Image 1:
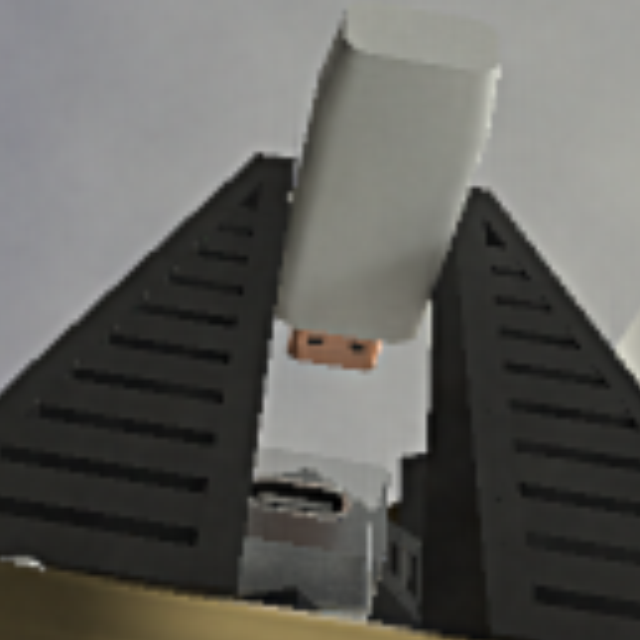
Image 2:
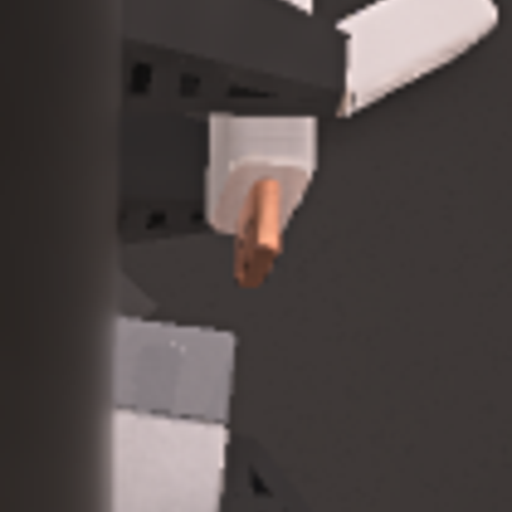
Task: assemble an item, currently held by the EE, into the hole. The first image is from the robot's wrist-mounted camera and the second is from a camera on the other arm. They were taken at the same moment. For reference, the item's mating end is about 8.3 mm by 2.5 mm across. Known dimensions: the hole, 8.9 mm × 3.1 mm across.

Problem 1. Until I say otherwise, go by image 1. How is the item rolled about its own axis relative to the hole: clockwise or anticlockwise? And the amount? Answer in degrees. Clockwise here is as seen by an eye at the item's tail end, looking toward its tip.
Anticlockwise, 2°

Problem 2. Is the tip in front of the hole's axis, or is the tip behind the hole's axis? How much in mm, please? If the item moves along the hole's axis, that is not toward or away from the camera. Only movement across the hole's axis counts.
Behind, 8 mm

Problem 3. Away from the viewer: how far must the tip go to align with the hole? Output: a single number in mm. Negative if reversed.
-8

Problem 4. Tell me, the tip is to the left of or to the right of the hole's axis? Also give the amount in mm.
0 mm

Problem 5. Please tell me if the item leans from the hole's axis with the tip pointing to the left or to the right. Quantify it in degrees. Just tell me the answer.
Left, 2°

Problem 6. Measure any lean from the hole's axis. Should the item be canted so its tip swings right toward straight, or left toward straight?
Right

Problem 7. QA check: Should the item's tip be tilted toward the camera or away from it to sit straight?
The tip should be tilted 4° toward the camera.

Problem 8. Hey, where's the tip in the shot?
(330, 357)

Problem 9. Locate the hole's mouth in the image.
(296, 497)

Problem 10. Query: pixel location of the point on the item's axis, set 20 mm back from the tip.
(375, 198)

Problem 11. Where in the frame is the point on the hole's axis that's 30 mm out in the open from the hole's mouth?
(350, 252)

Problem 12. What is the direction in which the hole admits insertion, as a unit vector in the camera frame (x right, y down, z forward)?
[-0.10, 0.76, 0.64]

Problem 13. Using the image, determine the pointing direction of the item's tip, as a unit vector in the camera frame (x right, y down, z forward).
[-0.13, 0.71, 0.69]

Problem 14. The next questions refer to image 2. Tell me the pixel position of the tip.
(257, 268)

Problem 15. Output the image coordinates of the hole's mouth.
(157, 368)

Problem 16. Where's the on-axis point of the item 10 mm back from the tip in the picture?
(258, 173)

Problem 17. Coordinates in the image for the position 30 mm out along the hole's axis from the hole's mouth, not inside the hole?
(191, 92)

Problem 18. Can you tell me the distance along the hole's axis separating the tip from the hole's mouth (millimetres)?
11 mm

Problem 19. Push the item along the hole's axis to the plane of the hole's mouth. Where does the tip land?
(247, 376)

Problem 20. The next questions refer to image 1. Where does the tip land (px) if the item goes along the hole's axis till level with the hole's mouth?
(312, 436)
